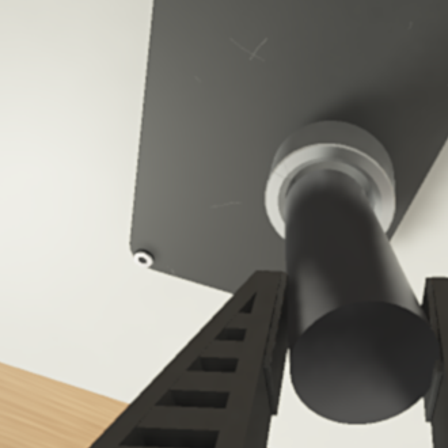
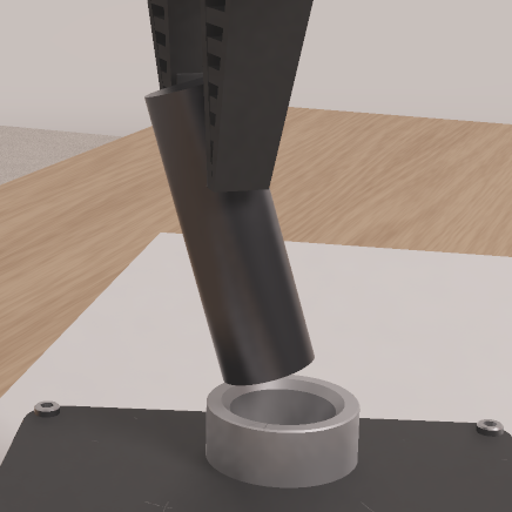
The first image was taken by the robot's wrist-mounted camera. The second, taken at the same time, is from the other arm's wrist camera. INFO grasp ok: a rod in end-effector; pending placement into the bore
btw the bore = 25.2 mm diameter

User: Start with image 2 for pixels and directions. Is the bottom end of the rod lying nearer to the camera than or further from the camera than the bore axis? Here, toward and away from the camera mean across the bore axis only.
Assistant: Nearer
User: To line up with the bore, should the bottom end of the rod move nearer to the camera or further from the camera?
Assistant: Further
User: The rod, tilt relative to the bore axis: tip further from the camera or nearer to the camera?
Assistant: Nearer
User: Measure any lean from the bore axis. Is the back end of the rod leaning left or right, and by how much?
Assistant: Left, 16°
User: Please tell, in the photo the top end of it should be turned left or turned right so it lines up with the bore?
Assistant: right
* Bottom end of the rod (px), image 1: (326, 212)
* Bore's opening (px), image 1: (329, 206)
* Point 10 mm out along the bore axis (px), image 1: (327, 227)
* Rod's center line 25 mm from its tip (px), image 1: (336, 249)
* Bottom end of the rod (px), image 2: (268, 367)
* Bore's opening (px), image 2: (282, 400)
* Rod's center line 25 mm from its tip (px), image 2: (241, 266)
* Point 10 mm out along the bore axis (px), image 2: (284, 360)
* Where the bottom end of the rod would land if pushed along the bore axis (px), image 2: (267, 402)
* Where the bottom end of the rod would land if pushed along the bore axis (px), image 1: (328, 194)
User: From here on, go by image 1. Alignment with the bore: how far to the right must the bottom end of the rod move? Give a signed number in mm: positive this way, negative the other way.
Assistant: 1
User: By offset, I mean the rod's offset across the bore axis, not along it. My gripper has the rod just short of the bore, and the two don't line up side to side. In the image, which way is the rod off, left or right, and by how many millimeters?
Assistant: Left, 1 mm
